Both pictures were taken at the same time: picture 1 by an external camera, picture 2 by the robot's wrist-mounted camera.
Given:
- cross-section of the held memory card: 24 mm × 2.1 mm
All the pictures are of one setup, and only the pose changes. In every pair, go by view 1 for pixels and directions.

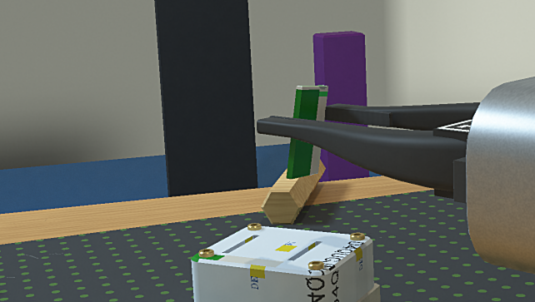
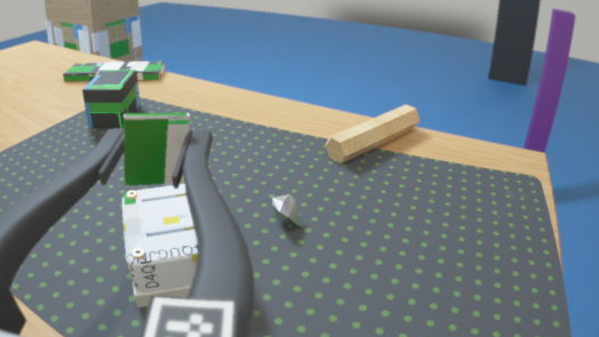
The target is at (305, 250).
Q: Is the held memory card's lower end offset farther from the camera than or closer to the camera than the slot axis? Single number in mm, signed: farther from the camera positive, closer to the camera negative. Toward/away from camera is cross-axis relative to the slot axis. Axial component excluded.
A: -5
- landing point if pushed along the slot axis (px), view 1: (306, 255)

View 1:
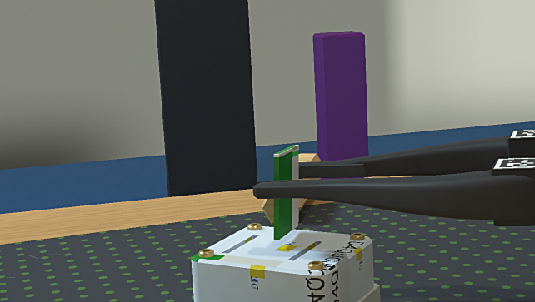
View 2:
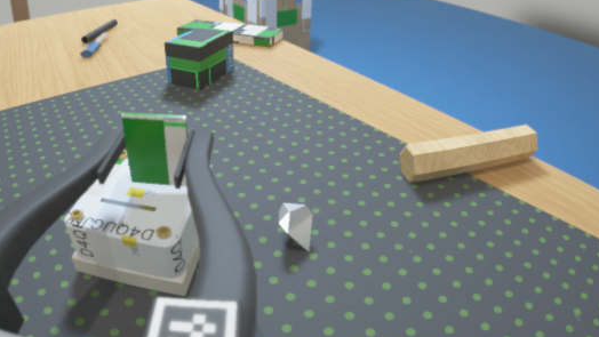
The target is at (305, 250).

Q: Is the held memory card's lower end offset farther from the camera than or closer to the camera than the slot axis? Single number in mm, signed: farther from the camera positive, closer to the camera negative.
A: 14
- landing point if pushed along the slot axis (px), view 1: (286, 240)

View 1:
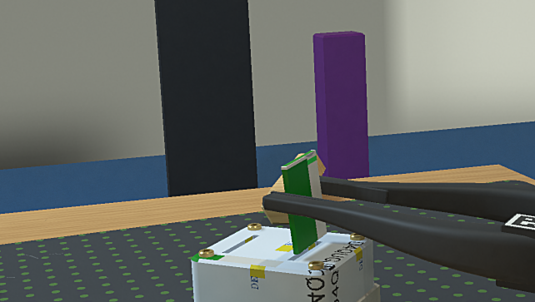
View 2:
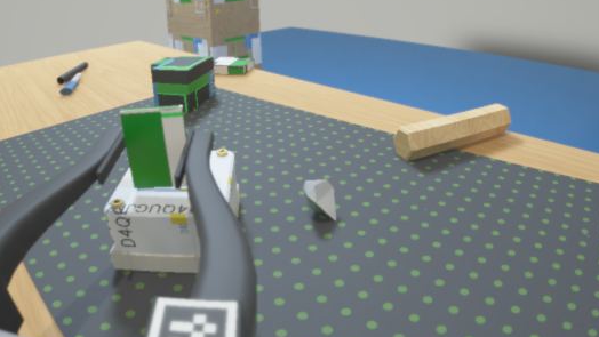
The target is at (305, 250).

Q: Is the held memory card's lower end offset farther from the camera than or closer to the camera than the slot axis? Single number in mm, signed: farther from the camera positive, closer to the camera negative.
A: -1
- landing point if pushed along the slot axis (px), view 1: (311, 251)

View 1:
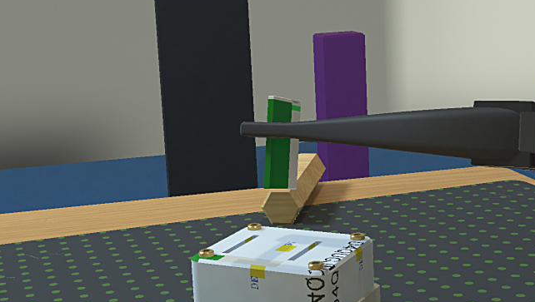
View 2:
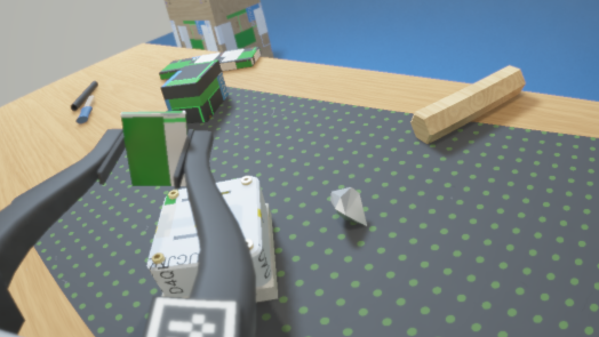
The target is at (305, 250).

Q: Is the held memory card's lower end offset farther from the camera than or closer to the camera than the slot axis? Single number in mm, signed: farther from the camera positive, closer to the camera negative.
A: -6
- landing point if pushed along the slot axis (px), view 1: (283, 256)

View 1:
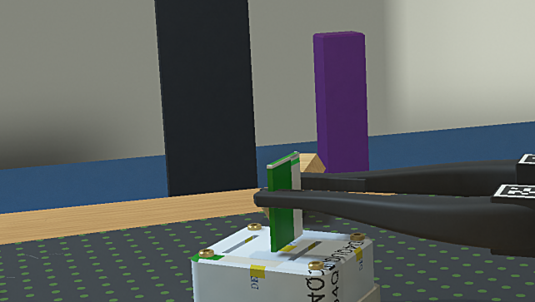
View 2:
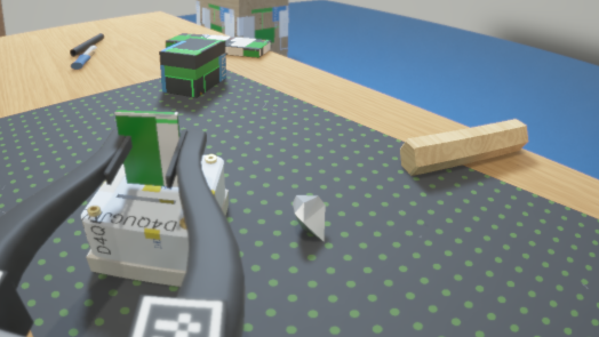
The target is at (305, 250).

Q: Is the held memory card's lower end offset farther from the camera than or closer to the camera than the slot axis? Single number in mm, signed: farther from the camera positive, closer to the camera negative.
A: 5
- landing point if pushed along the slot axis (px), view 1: (287, 247)

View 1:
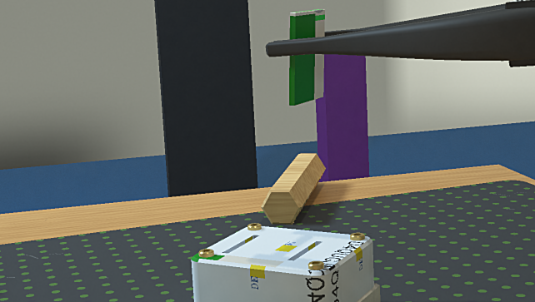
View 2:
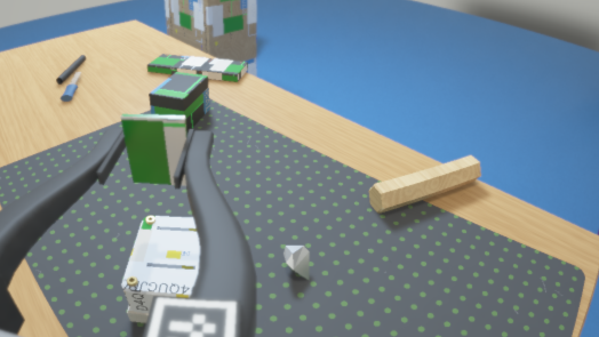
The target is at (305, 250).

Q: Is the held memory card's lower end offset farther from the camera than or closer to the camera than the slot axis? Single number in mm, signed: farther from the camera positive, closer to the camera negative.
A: 3
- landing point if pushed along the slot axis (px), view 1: (313, 247)
